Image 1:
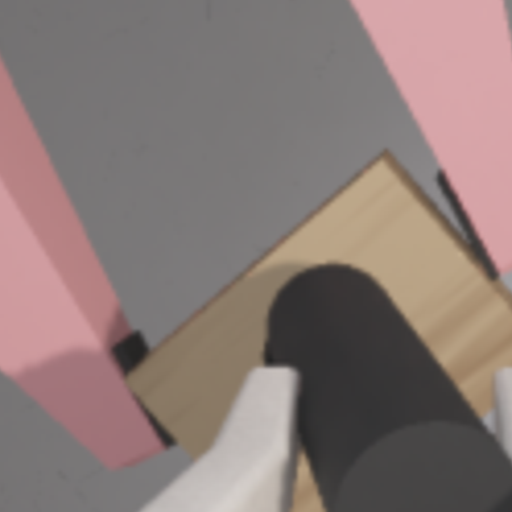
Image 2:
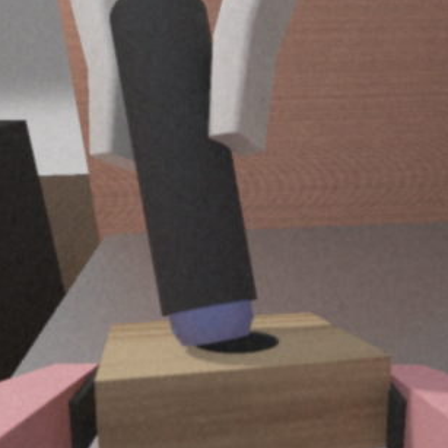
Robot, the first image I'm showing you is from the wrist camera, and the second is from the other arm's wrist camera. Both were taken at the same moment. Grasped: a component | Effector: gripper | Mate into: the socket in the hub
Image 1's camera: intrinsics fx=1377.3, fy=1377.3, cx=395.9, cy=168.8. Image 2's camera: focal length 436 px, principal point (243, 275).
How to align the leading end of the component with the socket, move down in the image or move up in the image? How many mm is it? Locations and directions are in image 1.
down, 6.6 mm
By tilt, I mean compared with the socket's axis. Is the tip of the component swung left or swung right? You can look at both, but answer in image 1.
It's swung left.
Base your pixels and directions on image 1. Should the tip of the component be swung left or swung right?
It should be swung right.
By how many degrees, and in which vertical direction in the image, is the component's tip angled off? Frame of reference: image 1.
5.9° up
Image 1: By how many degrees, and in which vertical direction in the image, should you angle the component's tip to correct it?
5.9° down
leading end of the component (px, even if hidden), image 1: (323, 311)
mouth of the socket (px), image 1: (322, 357)
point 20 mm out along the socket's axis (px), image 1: (306, 398)
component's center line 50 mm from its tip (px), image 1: (406, 470)
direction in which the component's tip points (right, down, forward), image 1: [-0.21, -0.21, 0.95]
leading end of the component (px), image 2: (215, 340)
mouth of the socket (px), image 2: (236, 340)
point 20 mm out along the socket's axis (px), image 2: (235, 233)
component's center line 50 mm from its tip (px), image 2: (168, 69)
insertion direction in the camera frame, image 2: [0.01, 0.99, 0.12]
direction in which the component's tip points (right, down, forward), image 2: [0.18, 0.98, -0.09]
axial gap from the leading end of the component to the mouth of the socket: 1.7 mm
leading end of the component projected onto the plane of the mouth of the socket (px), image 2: (216, 350)
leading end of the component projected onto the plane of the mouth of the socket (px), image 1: (324, 309)
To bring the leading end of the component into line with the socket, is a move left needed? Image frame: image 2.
no
